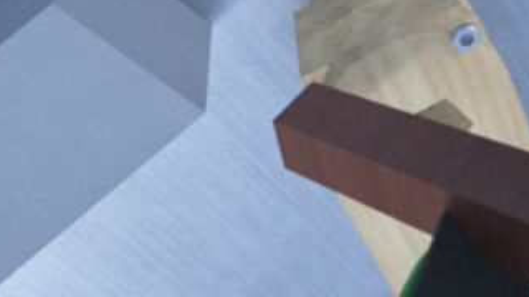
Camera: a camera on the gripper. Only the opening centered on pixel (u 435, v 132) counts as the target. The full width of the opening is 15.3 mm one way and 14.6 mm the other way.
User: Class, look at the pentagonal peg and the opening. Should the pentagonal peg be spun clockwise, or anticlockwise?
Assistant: clockwise
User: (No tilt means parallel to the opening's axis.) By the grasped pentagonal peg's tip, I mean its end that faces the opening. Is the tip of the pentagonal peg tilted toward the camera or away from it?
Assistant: away
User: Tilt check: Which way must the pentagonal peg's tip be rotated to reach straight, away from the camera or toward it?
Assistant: The tip must be rotated 8° toward the camera.
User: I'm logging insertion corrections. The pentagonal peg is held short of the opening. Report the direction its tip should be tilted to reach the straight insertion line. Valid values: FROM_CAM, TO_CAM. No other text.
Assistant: TO_CAM
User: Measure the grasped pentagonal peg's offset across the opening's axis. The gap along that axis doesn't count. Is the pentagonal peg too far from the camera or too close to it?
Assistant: Too close to the camera, by 16.4 mm.
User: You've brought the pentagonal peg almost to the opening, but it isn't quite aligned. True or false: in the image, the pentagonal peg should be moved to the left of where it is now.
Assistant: False
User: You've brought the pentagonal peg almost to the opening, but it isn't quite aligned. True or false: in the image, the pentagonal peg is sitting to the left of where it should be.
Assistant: True
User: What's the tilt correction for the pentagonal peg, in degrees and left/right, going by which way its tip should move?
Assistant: 33° right
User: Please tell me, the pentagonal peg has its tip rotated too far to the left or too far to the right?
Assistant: Too far to the left.
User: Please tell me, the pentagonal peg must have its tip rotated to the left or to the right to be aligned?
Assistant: To the right.
